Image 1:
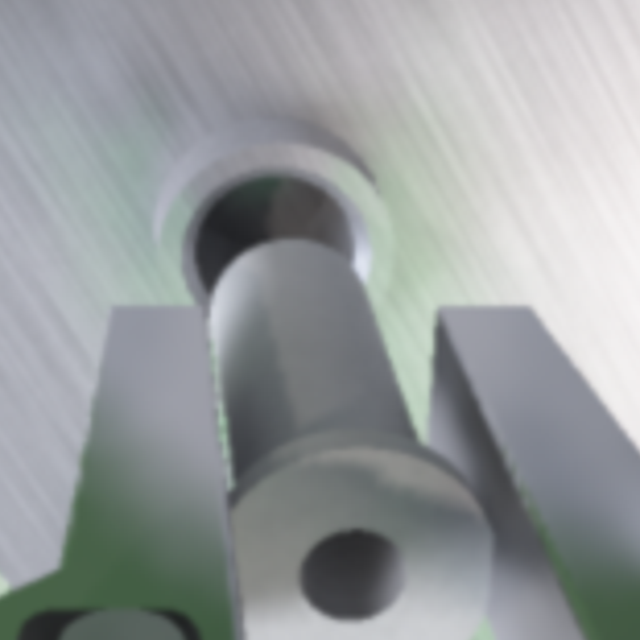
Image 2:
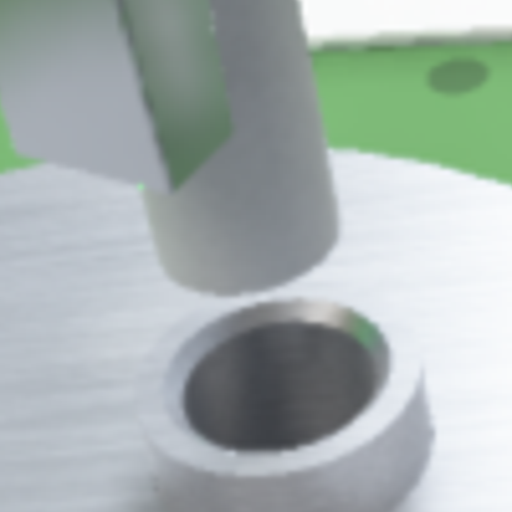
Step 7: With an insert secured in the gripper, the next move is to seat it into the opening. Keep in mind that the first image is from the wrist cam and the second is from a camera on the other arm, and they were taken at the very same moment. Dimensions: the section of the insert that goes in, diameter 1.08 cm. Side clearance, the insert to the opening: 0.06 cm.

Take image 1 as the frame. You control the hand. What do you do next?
It's lined up and straight, so slide it straight in.
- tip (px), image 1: (289, 312)
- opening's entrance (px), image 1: (276, 256)
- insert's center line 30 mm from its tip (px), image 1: (348, 554)
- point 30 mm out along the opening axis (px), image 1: (321, 454)
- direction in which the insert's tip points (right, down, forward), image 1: [-0.02, -0.35, 0.93]
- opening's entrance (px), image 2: (276, 373)
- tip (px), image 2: (248, 235)
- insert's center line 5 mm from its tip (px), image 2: (233, 165)
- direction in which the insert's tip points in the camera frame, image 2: [0.07, 0.73, 0.68]
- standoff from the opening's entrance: 10.6 mm
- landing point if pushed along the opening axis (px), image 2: (278, 374)
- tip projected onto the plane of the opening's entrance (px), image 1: (276, 254)
